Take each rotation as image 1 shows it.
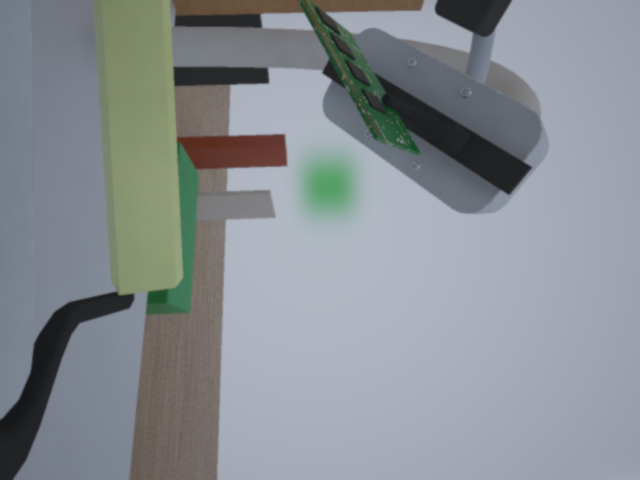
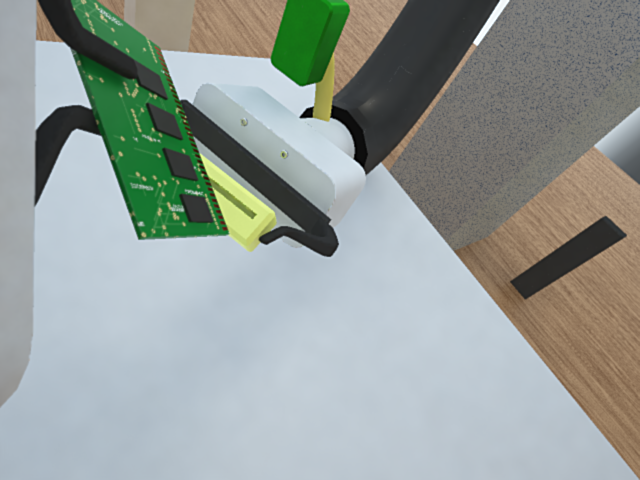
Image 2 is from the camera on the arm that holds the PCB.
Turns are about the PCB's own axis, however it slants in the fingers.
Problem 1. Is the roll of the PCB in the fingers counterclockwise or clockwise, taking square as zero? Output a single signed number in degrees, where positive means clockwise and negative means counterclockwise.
+23
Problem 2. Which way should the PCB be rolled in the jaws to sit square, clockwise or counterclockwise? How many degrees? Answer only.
counterclockwise, 23°
